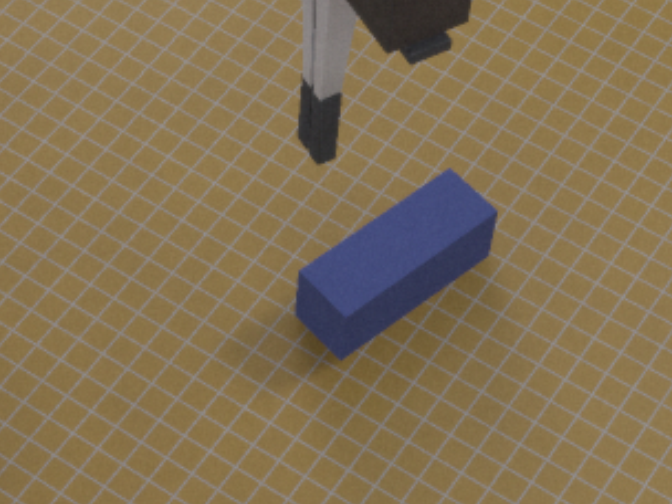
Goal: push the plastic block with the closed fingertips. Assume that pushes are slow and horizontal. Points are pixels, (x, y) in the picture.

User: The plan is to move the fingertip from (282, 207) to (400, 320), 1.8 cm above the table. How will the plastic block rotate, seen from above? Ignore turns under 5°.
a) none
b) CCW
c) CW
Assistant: b
